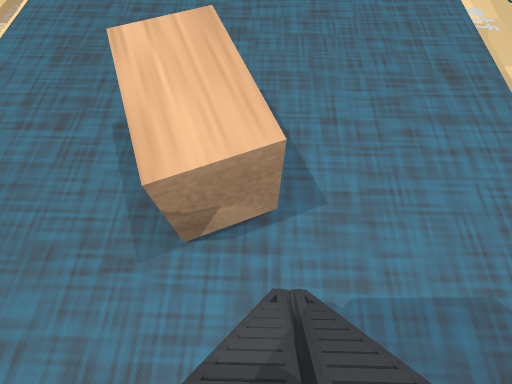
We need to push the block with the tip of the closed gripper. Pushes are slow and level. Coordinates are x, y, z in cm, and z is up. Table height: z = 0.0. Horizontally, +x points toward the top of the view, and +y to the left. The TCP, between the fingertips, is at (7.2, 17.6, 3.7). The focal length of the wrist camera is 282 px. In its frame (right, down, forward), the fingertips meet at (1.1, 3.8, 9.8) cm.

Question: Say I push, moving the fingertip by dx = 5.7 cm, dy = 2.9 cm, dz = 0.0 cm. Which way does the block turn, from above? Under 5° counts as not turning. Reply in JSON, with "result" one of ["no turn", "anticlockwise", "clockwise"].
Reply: {"result": "no turn"}

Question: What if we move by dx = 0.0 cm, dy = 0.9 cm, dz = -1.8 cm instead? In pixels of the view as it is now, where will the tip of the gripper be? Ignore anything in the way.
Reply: (262, 307)

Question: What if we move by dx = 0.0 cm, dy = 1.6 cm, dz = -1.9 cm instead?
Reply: (243, 307)

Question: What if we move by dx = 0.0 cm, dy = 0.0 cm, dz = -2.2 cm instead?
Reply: (284, 308)
